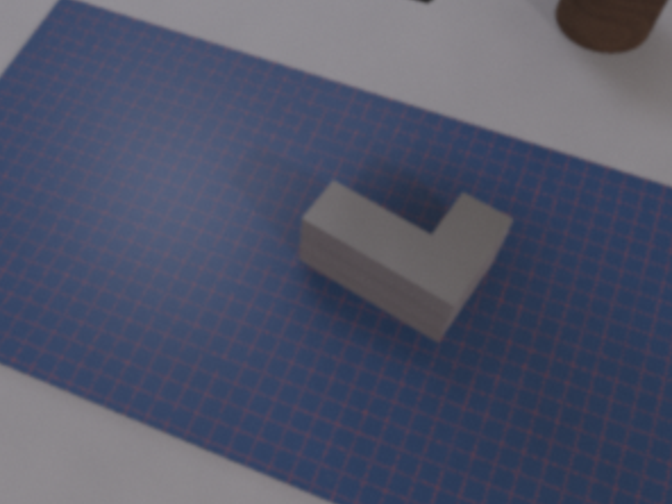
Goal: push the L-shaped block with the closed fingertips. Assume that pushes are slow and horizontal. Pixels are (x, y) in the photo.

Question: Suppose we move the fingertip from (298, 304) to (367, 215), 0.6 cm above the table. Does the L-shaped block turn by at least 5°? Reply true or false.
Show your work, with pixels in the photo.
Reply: In the photo, it goes mostly up.
The center of mass is at (406, 257). Projected to the push's height, it's at (402, 271).
The push's line passes left of the center of mass.
Pushing up, left of the center of mass, turns it clockwise.
Answer: true
